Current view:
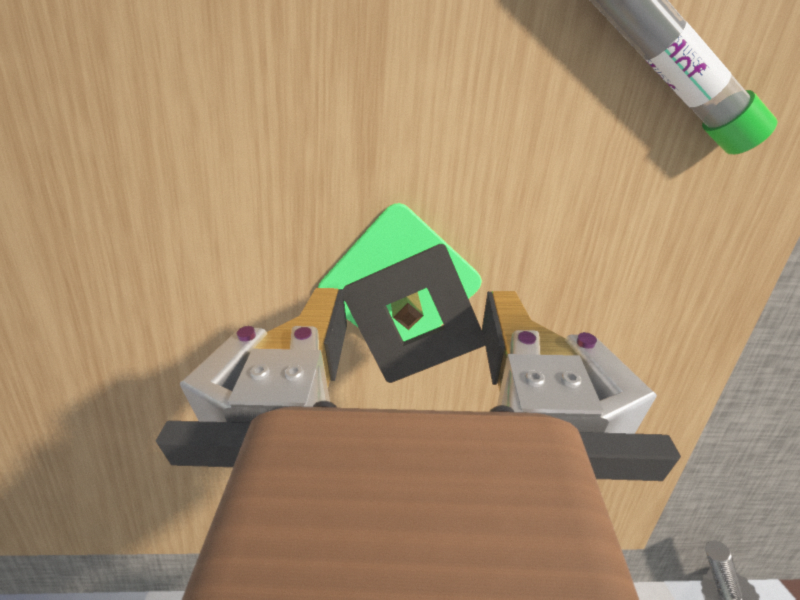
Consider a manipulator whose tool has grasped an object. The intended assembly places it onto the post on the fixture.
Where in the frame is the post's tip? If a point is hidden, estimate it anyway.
[408, 319]
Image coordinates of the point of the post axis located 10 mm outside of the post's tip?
[411, 333]
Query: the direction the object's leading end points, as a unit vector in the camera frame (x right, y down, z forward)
[0.04, -0.29, 0.96]
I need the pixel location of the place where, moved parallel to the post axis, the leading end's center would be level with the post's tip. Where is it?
[413, 306]
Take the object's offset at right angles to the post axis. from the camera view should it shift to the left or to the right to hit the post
to the left
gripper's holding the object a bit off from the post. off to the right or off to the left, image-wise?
to the right
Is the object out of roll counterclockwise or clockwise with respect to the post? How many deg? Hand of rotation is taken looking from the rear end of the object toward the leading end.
22° clockwise
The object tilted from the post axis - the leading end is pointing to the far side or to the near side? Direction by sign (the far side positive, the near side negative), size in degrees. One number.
9
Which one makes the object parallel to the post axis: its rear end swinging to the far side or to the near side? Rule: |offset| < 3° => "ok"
Far side
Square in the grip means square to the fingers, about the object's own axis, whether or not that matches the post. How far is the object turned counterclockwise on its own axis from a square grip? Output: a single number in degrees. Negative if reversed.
25
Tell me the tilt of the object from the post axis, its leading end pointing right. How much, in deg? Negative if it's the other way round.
4
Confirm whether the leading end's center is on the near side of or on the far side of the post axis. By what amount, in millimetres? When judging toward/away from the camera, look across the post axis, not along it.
4 mm to the near side
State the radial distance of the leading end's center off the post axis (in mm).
5
